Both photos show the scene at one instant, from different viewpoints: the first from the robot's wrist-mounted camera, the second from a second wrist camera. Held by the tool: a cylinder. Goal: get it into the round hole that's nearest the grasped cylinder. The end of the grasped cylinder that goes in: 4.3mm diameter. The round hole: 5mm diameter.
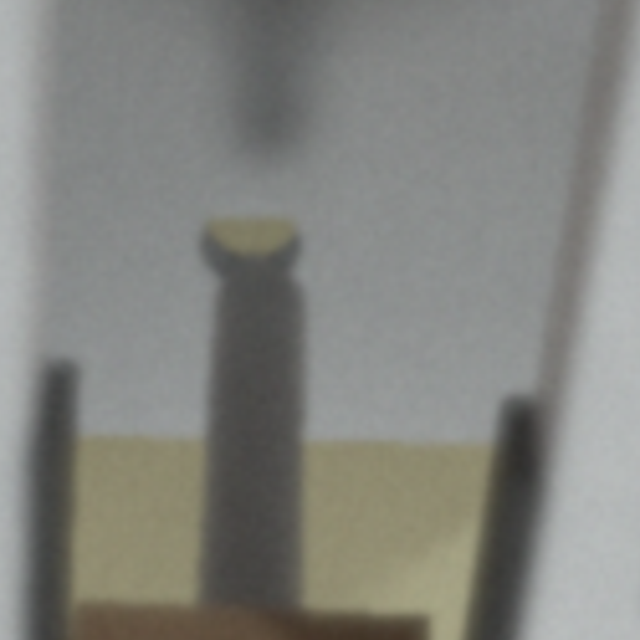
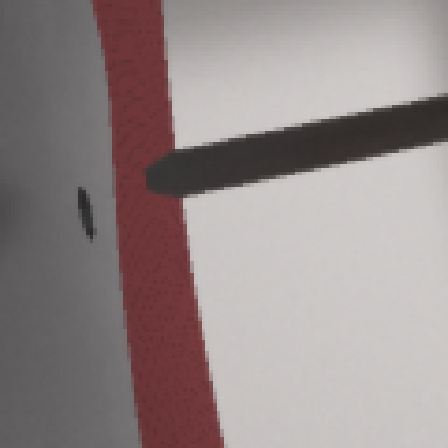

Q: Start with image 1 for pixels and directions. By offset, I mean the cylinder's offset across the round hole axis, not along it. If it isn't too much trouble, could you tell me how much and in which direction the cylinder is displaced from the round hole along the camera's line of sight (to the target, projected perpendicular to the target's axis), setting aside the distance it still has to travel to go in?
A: 2.0 mm toward the camera
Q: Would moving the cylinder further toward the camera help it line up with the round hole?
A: No
